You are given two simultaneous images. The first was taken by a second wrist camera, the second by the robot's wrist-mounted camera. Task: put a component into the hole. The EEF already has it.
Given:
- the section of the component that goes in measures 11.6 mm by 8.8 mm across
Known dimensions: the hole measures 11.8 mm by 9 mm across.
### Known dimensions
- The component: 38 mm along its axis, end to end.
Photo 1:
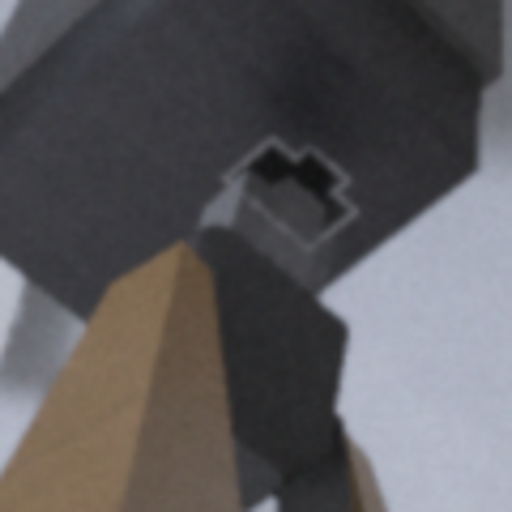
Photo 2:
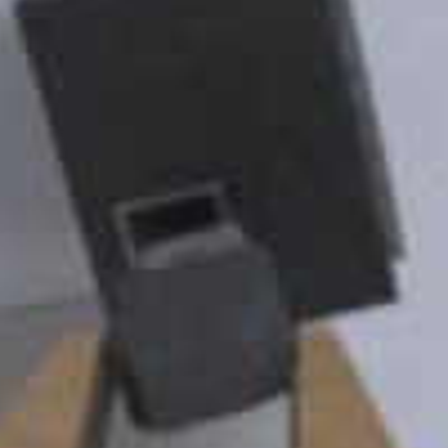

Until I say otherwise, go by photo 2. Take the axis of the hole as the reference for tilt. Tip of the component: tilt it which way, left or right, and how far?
3° to the right
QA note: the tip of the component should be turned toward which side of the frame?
Right
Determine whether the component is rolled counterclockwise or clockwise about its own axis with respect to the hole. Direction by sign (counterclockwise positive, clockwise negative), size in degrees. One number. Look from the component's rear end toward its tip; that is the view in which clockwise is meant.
2
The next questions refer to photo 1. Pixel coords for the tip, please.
(270, 222)
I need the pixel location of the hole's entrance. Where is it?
(291, 194)
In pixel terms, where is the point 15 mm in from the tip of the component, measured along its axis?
(248, 307)
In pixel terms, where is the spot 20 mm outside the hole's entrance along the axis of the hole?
(268, 308)
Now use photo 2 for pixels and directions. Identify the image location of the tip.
(198, 260)
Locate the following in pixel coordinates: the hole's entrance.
(175, 225)
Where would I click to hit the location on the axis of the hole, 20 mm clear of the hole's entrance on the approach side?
(165, 280)
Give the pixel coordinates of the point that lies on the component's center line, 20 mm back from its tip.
(200, 322)
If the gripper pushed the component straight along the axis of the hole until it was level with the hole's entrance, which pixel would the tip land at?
(202, 233)
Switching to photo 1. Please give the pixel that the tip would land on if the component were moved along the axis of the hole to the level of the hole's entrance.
(282, 168)
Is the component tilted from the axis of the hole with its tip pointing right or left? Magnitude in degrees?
2° right
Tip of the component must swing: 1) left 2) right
1
